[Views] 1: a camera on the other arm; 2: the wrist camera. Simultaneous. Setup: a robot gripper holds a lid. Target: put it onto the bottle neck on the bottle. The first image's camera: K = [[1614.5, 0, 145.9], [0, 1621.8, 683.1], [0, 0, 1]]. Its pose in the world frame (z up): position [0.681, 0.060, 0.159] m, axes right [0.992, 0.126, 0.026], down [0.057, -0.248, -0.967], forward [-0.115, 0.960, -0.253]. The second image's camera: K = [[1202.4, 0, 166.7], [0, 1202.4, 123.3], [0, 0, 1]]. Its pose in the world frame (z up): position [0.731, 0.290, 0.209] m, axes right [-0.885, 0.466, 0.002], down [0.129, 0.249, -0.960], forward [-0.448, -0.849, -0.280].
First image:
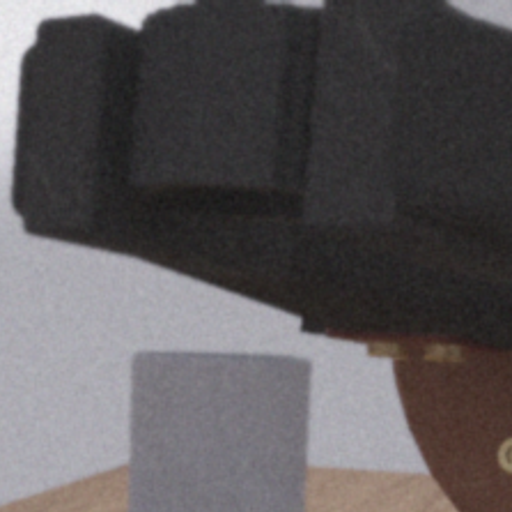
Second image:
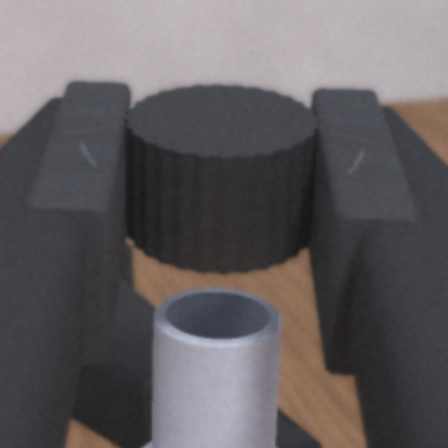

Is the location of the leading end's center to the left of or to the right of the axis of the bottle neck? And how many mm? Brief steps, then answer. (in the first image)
Leading end at [251, 203], bottle neck at [221, 355]
Gap along the axis ≈ 11.3 mm
Pushed straight on, it lands at [245, 354]
Its miss has a component of 23.5 px to the right
Scale that way ≈ 12.87 px/mm
Offset = 23.5 / 12.87 = 1.8 mm
Answer: Right, 1.8 mm
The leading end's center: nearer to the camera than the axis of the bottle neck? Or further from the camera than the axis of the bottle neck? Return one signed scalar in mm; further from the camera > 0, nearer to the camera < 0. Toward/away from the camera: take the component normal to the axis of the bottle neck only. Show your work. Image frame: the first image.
The first image: leading end at [251, 203], bottle neck at [221, 355]
The second image: leading end at [218, 228], bottle neck at [217, 314]
Let g be the gap along the axis, d the offset away from the first image's camera, and s the offset to the right in the first image
s ≈ 1.8 mm
In the first image it looks 11.4 mm out along the axis: 1.0 g + 0.03 d = 11.4
In the second image it looks -0.2 mm across the axis (right is positive): 0.57 d - 0.82 s = -0.2
Solving: g = 11.3 mm, d = 2.2 mm
Answer: 2.2
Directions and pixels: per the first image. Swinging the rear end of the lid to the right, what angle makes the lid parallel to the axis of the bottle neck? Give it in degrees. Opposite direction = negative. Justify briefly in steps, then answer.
Leading end at [251, 203]
10 mm back along its center line: [264, 67]
If it were straight, that would be at [256, 65]
The difference has a component of 7.4 px to the right
At about 13.24 px/mm, that's 7.4 / 13.24 = 0.6 mm
Its rear end leans asin(0.6 / 10) = 3° that way, so its leading end points to the left
Answer: -3
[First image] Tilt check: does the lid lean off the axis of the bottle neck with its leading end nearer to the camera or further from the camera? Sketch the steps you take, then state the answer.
Leading end at [251, 203]
10 mm back along its center line: [264, 67]
If it were straight, that would be at [256, 65]
The difference has a component of 1.4 px further from the camera
At about 1.91 px/mm, that's 1.4 / 1.91 = 0.7 mm
Its rear end leans asin(0.7 / 10) = 4° that way, so its leading end points nearer to the camera
Answer: Nearer
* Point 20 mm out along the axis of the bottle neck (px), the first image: [231, 79]
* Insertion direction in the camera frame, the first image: [-0.03, 0.97, 0.23]
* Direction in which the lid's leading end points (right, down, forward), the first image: [-0.09, 0.98, 0.16]
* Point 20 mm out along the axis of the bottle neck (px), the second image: [223, 140]
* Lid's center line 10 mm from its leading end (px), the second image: [221, 140]
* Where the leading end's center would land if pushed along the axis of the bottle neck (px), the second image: [215, 327]
